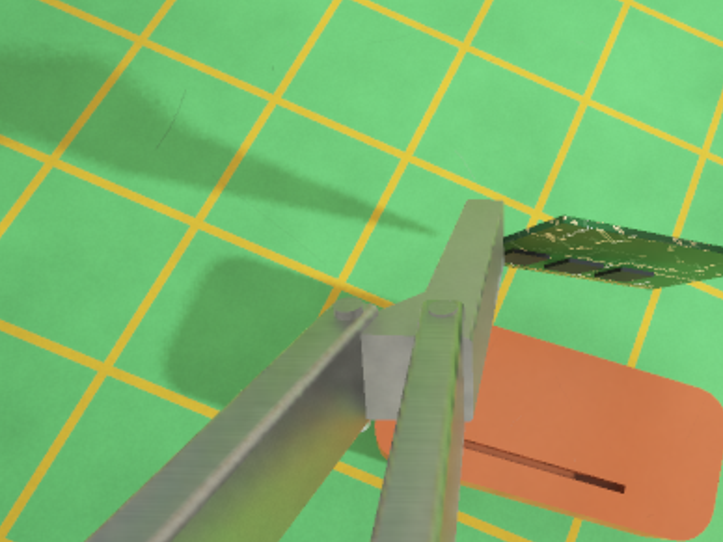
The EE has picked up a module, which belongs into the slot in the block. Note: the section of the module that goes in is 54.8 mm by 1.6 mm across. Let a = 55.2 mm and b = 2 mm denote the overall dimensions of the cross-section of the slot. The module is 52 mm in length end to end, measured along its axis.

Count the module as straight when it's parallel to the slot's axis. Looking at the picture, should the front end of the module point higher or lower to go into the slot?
lower

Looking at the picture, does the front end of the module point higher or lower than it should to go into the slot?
higher

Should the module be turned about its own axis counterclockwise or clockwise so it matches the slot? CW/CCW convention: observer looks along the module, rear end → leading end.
clockwise

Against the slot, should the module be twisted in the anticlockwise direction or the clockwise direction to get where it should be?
clockwise

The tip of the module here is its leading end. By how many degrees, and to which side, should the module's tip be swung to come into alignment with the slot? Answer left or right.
18 degrees, right

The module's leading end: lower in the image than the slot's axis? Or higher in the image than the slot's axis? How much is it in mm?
higher, 44.3 mm

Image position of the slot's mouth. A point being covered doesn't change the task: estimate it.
(518, 458)

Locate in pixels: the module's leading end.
(561, 272)

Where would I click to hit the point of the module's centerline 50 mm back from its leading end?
(675, 243)

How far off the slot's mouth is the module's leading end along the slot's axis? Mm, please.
Hard to tell from nearly end-on: about 4 to 27 mm. A side view would help.

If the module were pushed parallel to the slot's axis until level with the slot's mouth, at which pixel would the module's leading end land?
(554, 281)
